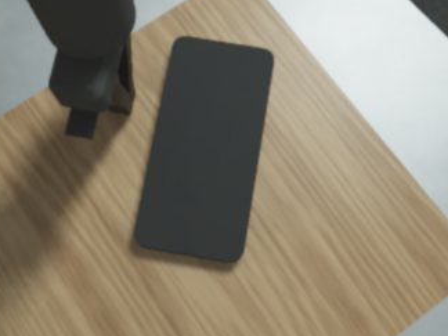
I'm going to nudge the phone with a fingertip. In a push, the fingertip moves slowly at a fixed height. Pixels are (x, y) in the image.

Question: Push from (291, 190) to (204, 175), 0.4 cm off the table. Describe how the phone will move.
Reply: It slides, and turns clockwise by about 20° (seen from above).

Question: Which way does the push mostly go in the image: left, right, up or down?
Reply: left
